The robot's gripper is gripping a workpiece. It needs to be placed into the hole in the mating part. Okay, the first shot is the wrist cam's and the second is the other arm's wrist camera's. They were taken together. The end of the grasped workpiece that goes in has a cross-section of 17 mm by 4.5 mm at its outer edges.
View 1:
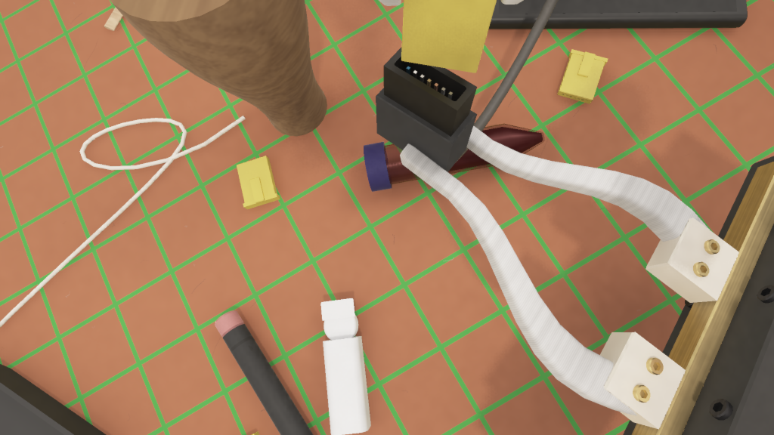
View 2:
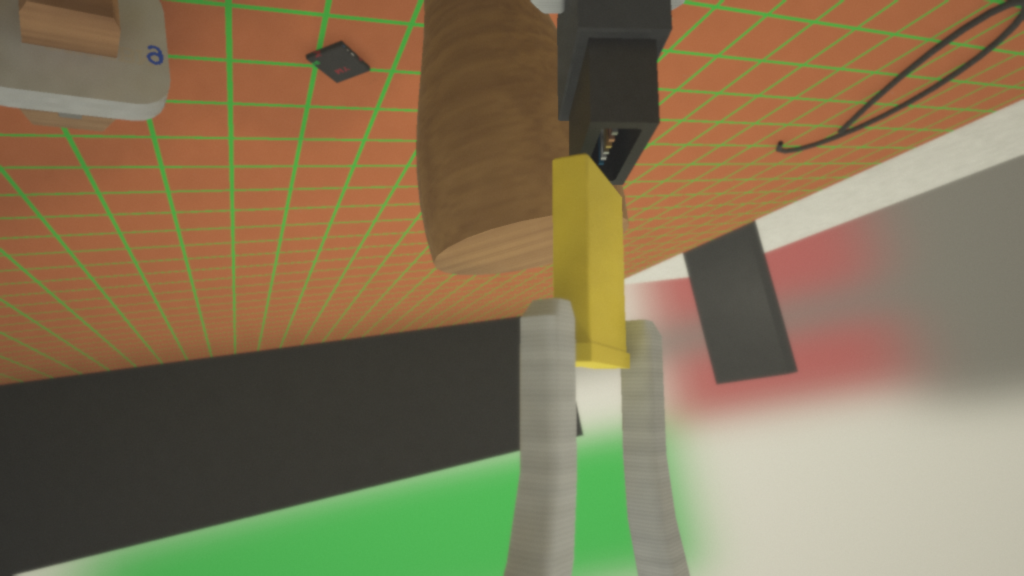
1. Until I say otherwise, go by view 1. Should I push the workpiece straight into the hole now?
No. Turn the workpiece 25 deg clockwise, as seen from its back end. Move the workpiece 1.7 mm left and 2.1 mm closer to the camera. Then guide it straight in.
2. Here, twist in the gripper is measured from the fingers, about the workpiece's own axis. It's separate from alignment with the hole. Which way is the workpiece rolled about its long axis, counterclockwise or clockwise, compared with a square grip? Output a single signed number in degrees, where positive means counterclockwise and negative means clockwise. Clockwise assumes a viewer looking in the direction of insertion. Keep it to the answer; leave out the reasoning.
-13
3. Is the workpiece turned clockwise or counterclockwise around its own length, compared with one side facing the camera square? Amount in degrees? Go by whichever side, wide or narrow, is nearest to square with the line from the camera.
Clockwise, 2 deg
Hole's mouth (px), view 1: [429, 76]
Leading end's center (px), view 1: [439, 60]
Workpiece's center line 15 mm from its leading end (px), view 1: [448, 5]
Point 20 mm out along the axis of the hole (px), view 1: [439, 5]
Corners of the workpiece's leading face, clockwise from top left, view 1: [404, 46], [478, 58], [476, 74], [400, 61]
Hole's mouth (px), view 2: [609, 157]
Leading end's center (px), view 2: [589, 178]
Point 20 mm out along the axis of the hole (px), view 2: [612, 306]
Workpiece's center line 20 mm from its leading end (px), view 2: [592, 330]
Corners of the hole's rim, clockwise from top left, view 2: [601, 128], [643, 128], [614, 181], [581, 180]
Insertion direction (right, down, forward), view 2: [0.00, -0.98, 0.18]
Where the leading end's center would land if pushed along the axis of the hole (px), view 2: [589, 155]
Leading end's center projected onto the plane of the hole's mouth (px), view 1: [438, 69]
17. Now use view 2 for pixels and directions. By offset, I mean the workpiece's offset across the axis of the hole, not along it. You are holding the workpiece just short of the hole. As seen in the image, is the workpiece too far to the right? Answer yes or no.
No
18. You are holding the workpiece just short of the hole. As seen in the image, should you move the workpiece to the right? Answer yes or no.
Yes
